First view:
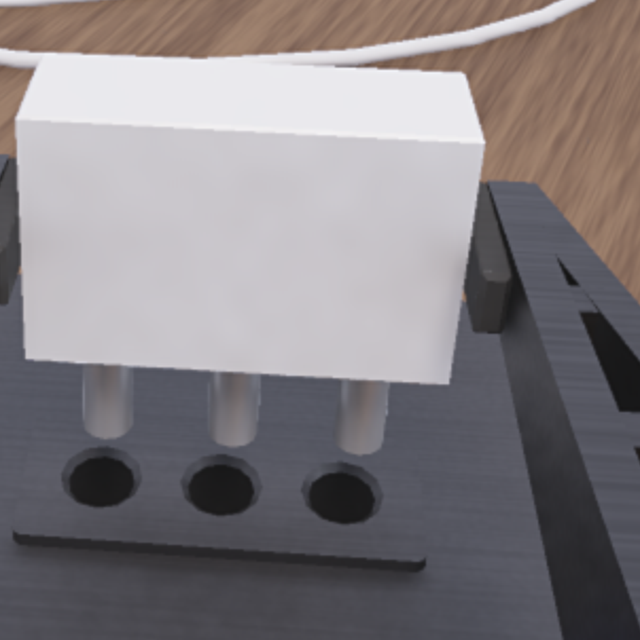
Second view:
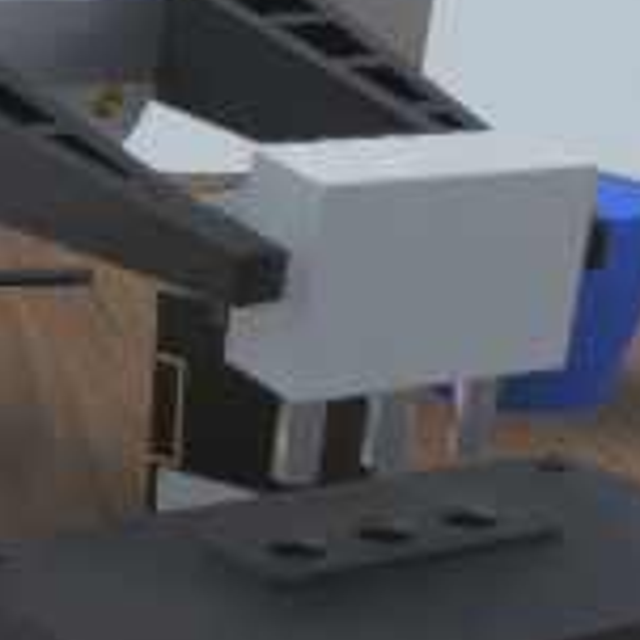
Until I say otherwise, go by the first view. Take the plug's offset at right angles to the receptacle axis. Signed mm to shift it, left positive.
0.8 mm
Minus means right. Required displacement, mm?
0.8 mm
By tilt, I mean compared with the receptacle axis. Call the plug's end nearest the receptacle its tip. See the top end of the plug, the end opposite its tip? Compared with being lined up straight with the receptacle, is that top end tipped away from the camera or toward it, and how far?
Away from the camera, 6.7 degrees.
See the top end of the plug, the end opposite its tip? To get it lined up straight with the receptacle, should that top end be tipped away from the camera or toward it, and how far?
Toward the camera, 6.7 degrees.
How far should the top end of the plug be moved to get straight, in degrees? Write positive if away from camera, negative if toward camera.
-6.7°
